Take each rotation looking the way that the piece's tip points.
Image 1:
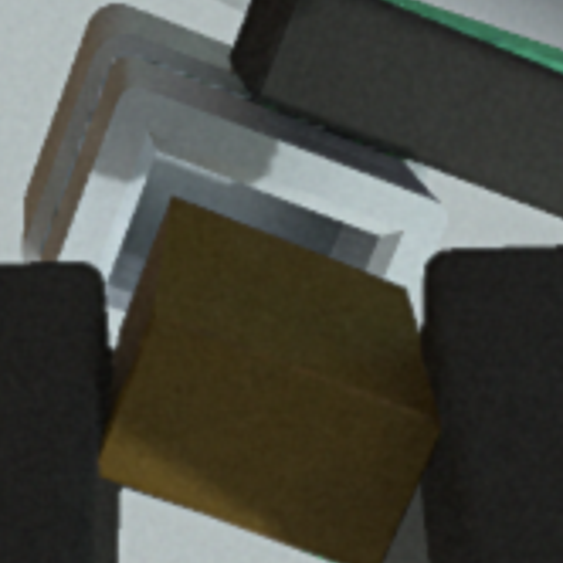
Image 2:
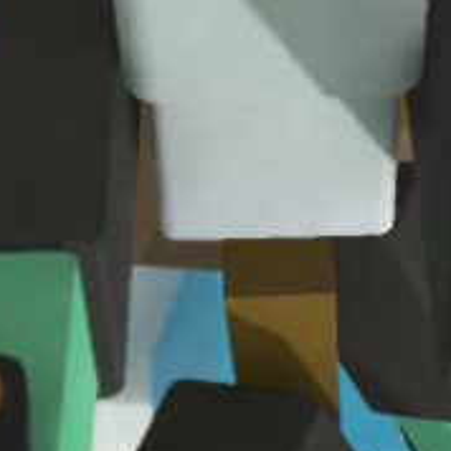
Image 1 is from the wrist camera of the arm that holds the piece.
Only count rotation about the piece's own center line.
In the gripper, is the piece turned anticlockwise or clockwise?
clockwise
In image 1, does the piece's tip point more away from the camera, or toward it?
away
